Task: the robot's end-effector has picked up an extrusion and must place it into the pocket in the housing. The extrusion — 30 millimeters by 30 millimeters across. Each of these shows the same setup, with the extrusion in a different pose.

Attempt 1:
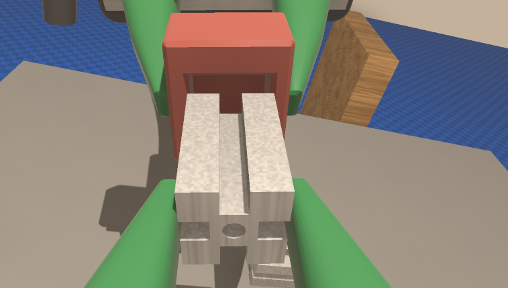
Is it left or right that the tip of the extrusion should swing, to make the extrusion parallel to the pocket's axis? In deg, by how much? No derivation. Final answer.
0.0°
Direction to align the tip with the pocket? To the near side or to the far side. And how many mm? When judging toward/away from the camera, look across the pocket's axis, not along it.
0.0 mm
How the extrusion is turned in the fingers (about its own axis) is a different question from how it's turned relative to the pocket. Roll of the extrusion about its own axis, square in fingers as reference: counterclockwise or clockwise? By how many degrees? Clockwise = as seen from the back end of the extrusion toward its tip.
0.0°
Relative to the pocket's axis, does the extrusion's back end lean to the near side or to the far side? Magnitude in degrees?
0.0°
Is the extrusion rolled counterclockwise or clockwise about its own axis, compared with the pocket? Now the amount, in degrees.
0.0°

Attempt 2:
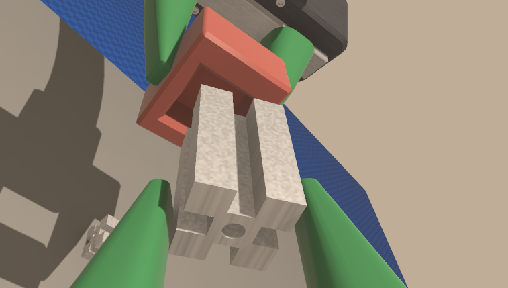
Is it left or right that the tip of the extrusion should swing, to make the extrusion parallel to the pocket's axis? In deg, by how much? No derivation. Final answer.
0.0°
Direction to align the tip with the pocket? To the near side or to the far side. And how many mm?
11.0 mm to the far side
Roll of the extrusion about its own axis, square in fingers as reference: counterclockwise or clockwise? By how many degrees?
17.6° clockwise
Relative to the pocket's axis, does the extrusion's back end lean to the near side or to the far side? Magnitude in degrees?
0.1° to the far side
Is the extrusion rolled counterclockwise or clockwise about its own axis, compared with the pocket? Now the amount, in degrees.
18.7° counterclockwise

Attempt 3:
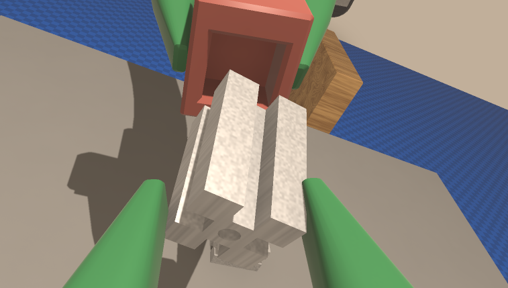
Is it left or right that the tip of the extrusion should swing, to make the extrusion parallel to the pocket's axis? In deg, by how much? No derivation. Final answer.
9.6° left
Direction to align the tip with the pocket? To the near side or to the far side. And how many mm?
0.1 mm to the far side
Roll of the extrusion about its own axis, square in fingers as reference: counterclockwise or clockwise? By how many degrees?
27.9° clockwise
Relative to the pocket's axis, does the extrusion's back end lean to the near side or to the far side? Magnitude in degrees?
8.9° to the far side
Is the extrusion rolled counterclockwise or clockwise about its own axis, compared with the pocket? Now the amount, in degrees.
18.5° clockwise

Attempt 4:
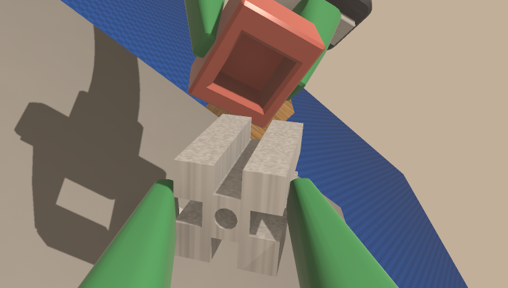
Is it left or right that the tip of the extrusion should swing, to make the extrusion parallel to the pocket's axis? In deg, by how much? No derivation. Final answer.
13.2° left
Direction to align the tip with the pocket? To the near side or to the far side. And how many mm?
2.7 mm to the near side
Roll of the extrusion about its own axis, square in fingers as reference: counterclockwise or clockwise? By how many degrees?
2.7° clockwise
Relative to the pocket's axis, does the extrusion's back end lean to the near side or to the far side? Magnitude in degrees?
20.8° to the near side
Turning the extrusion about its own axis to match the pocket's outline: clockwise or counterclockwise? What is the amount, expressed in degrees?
29.5° clockwise

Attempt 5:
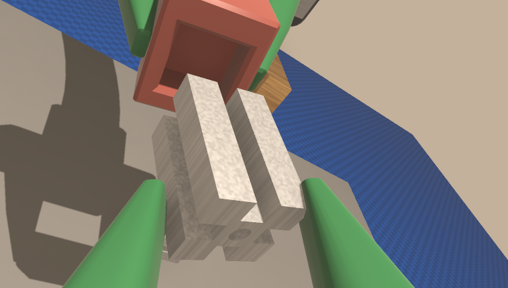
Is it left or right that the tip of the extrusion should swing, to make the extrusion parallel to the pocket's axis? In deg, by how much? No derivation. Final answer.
7.7° right
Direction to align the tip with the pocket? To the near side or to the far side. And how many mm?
0.2 mm to the far side
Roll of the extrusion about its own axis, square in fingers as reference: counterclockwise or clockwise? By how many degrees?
29.6° clockwise
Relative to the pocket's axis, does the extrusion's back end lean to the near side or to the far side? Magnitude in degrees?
9.4° to the far side
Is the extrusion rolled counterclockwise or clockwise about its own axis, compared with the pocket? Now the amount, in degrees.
5.7° clockwise

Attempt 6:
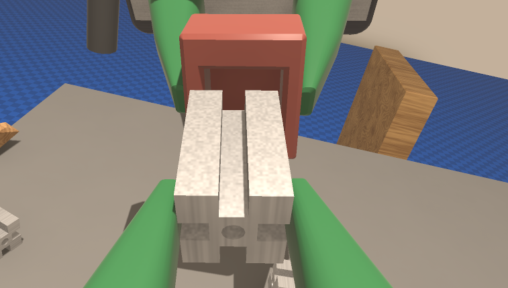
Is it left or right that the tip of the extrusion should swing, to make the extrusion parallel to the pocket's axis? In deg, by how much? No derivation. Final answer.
4.2° right
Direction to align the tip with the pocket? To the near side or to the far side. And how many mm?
0.5 mm to the far side
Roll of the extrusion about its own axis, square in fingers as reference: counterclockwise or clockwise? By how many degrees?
0.2° counterclockwise
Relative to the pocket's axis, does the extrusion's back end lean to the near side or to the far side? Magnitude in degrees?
7.8° to the far side
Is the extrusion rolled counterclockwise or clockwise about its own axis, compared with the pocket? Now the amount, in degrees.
1.3° clockwise

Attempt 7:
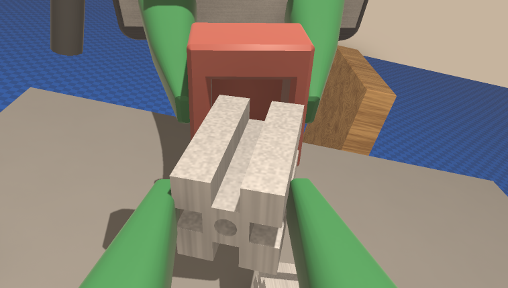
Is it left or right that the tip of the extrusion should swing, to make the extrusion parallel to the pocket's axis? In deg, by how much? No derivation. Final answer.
15.9° left
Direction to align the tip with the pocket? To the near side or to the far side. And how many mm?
0.8 mm to the near side
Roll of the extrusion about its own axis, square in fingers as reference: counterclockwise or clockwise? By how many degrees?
0.2° counterclockwise
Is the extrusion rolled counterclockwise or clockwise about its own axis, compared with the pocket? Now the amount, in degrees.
0.6° counterclockwise

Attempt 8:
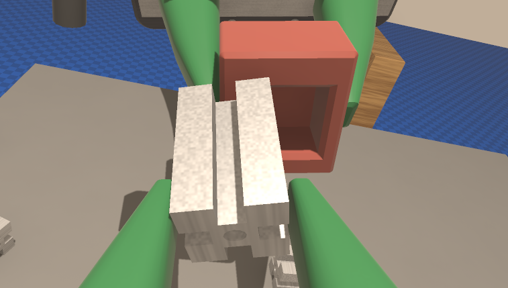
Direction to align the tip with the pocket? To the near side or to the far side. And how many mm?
10.3 mm to the far side
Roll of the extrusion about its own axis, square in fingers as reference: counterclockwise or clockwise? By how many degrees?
7.4° counterclockwise
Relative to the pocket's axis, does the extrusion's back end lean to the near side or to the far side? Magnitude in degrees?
11.1° to the far side
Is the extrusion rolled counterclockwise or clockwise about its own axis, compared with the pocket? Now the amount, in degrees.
7.5° counterclockwise
